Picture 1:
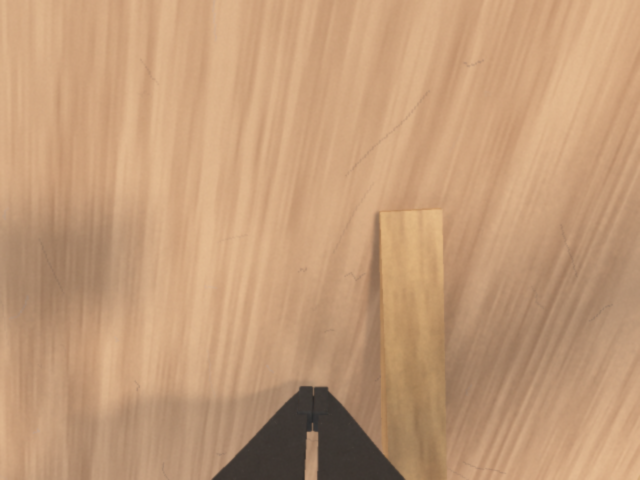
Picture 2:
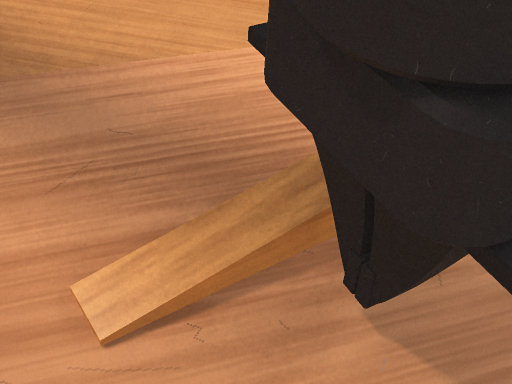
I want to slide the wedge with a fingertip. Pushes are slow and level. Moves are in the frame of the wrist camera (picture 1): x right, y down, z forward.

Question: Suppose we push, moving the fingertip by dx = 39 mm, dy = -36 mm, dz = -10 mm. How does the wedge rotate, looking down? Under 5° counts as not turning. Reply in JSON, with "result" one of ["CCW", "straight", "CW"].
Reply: {"result": "CW"}

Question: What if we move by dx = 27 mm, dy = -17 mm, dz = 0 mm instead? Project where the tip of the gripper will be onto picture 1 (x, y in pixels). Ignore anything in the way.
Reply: [373, 356]
